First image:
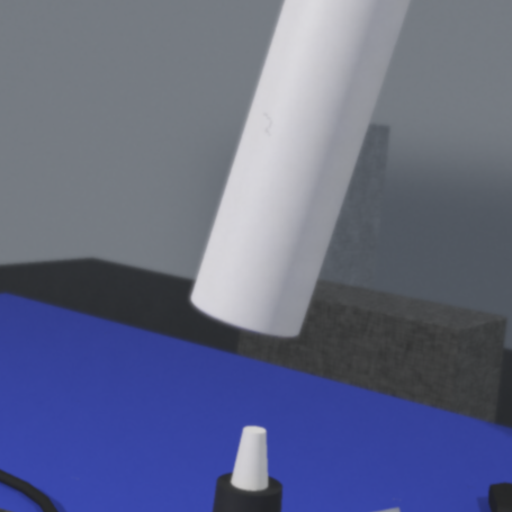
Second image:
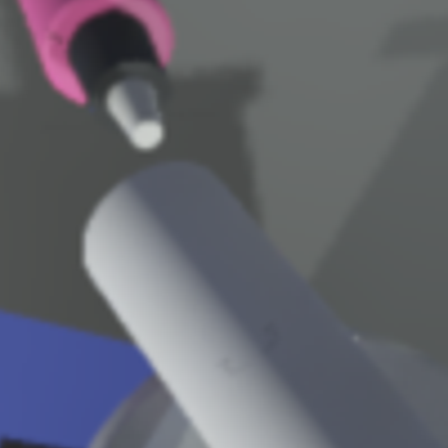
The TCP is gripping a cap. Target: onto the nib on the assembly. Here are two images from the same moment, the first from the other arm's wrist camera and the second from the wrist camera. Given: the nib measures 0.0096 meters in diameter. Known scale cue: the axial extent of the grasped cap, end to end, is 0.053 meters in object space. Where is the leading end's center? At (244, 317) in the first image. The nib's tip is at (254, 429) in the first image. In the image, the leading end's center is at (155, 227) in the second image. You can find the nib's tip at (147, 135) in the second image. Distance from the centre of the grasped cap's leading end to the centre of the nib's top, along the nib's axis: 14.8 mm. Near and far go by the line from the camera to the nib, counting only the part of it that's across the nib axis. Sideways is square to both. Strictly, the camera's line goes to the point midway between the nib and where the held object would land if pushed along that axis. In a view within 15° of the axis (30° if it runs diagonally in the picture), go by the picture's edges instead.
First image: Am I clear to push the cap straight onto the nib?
No. Swing the cap's rear end 12 degrees left, pivoting on its leading end. Shift the cap 3 mm right and 1 mm away from the camera. Then guide it straight on.
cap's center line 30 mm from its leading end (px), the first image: (318, 89)
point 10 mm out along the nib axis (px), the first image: (261, 354)
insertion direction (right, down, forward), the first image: [-0.09, 0.99, 0.12]
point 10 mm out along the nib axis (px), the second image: (171, 190)
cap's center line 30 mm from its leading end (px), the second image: (318, 441)
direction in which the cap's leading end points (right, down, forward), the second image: [-0.31, -0.53, 0.79]
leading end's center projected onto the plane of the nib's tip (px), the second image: (121, 143)
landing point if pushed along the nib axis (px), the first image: (234, 429)
